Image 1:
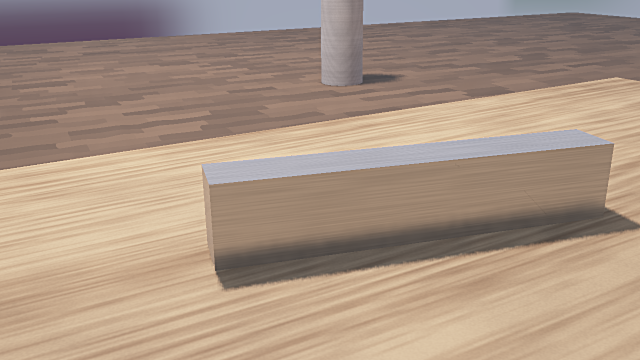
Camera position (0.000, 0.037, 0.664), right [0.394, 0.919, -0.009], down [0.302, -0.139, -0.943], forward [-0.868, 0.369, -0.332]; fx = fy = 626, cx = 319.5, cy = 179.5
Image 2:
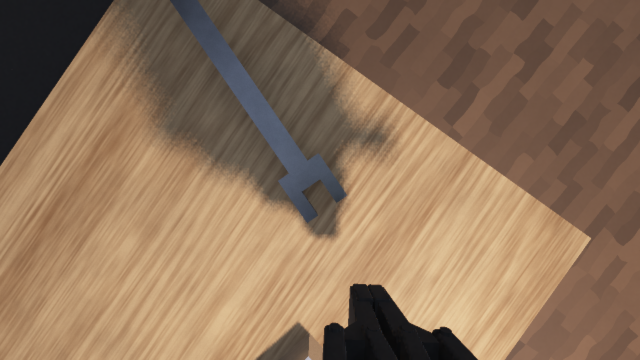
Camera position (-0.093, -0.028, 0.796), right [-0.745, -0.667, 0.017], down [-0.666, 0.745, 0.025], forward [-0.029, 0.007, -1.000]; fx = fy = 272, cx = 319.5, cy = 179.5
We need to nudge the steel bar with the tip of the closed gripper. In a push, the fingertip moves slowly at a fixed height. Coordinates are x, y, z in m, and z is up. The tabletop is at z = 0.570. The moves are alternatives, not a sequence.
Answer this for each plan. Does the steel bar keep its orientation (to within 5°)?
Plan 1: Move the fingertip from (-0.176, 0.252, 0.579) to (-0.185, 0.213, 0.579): Yes
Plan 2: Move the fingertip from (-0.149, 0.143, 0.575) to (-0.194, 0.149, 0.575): No
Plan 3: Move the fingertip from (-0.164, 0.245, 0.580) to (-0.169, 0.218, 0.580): Yes
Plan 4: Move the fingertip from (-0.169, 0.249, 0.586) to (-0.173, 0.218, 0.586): Yes
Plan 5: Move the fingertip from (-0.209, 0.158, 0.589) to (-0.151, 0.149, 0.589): No
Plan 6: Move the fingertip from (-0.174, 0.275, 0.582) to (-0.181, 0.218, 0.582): Yes
